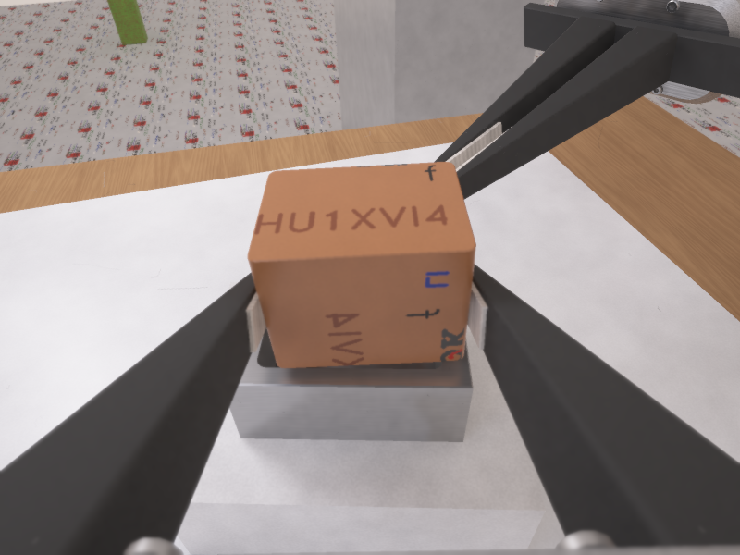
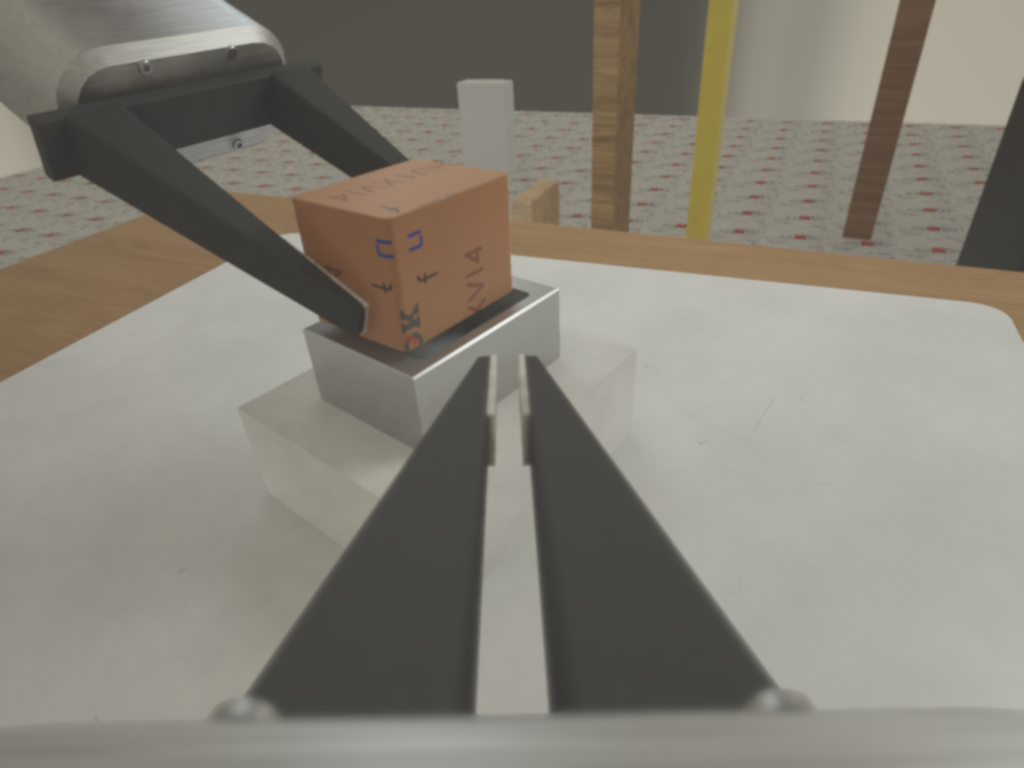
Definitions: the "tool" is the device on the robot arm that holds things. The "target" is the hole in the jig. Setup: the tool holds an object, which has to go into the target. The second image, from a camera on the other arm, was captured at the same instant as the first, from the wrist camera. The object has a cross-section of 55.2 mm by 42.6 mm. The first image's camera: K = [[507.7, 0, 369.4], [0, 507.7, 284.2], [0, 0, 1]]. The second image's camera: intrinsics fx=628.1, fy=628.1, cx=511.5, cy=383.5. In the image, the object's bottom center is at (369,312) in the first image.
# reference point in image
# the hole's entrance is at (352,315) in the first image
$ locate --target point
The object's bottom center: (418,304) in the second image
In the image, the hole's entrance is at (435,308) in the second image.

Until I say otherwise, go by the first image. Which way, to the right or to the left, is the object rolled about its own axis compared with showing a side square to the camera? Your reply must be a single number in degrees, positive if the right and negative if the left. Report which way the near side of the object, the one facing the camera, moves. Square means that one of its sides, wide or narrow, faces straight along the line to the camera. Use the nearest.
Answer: -2

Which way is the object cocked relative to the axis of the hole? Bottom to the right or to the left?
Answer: Right

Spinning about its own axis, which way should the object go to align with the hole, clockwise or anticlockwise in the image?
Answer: It should go clockwise.

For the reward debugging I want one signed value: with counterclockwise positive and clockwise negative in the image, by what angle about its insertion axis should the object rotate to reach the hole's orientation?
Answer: -3°

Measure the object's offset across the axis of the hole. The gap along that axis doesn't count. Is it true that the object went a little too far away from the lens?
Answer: No

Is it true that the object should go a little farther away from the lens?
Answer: Yes
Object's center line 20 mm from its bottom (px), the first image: (365,265)
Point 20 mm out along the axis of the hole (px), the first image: (349,269)
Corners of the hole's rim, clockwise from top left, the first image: (279,271), (434,272), (443,369), (255,367)
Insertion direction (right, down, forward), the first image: [0.03, 0.74, 0.68]
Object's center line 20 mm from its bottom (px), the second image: (411,248)
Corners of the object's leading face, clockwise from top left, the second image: (315,319), (428,266), (515,289), (406,353)
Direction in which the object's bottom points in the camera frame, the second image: [0.04, 0.84, 0.54]
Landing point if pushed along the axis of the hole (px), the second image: (420,313)
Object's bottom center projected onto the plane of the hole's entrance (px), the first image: (369,320)
